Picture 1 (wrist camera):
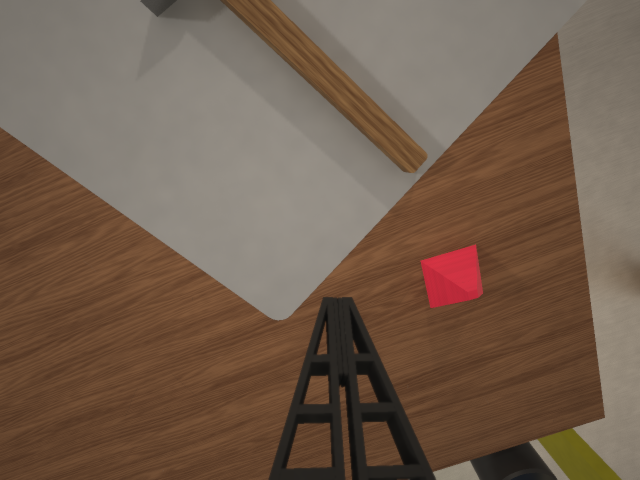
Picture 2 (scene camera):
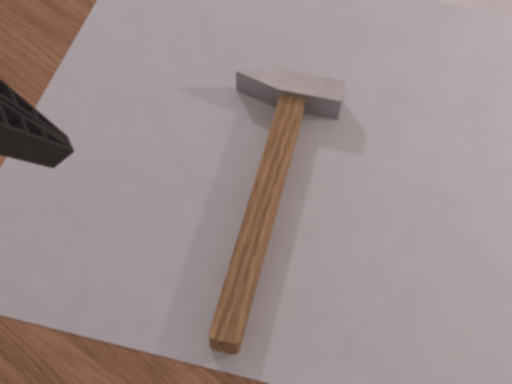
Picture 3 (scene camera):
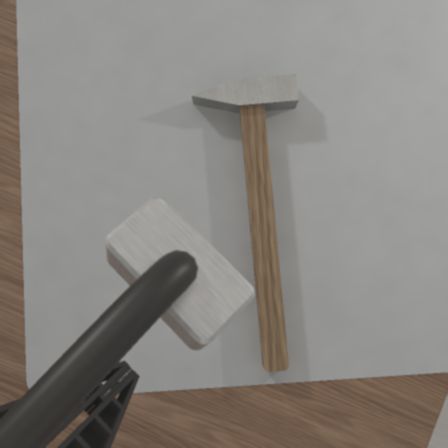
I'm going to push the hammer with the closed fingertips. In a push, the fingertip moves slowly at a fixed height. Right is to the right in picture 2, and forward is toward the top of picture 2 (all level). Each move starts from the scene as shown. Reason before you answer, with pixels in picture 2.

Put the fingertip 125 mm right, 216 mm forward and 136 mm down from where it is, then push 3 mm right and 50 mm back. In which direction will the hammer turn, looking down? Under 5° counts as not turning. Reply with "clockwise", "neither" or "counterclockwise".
Center of mass: [294, 107]
Path: [272, 59] to [276, 102]
Looking along the push, its line passes 15 mm right of the center of mass.
Pushing on the right turns it counterclockwise.
Answer: counterclockwise

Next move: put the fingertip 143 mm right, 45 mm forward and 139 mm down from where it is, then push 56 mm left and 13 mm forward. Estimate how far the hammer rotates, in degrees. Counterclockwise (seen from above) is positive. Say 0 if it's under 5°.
Center of mass: [294, 107]
Path: [299, 226] to [223, 210]
Looking along the push, its line passes 114 mm left of the center of mass.
Pushing on the left turns it clockwise.
Answer: -22

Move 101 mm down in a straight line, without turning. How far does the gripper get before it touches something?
Path of the gripper's tip: [60, 152] to [88, 248]
Height above the table: 151 mm to 50 mm
Nothing is in the way.
Answer: All the way

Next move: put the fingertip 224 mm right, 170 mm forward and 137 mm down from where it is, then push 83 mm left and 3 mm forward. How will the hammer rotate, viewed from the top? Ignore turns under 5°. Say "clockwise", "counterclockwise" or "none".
Center of mass: [294, 107]
Path: [391, 100] to [291, 96]
Looking along the push, its line passes 11 mm right of the center of mass.
Pushing on the right turns it counterclockwise.
Answer: counterclockwise

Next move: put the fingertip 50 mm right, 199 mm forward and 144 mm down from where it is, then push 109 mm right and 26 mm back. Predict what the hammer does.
Center of mass: [294, 107]
Path: [183, 78] to [311, 102]
Looking along the push, its line passes 14 mm left of the center of mass.
Pushing on the left turns it clockwise.
Answer: It slides, and turns clockwise by about 25° (seen from above).
